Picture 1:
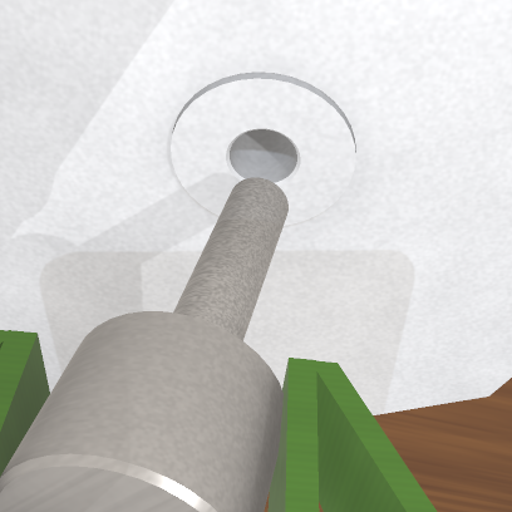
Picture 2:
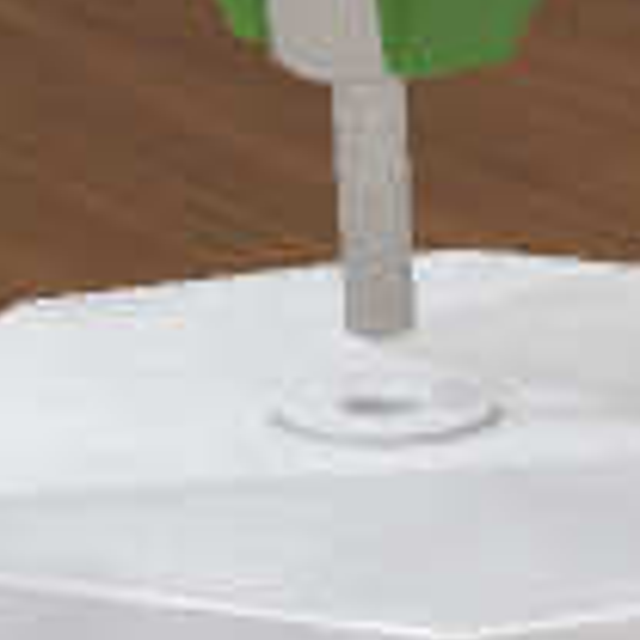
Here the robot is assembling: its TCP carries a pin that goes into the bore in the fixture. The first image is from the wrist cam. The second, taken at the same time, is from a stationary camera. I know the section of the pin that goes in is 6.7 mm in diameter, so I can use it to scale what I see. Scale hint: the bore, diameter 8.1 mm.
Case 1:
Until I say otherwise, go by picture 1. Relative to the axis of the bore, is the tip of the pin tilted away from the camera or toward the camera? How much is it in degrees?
Away, 11 degrees

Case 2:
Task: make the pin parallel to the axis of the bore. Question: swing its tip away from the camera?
No

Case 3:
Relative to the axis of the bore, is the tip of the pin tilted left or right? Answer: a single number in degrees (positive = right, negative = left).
+9
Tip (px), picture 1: [258, 204]
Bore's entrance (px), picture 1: [263, 159]
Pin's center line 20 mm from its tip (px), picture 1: [213, 313]
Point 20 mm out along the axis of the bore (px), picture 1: [252, 284]
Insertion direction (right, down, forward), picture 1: [0.03, -0.77, 0.64]
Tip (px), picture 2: [380, 322]
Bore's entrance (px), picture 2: [384, 403]
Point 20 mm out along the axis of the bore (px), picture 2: [381, 206]
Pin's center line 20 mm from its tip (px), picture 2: [371, 143]
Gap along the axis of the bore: 8.3 mm
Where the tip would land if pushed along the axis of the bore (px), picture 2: [381, 404]
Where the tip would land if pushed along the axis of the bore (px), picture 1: [262, 157]

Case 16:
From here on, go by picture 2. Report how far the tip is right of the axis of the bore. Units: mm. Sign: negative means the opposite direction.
-0.2

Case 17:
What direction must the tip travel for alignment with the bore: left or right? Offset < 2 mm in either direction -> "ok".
ok
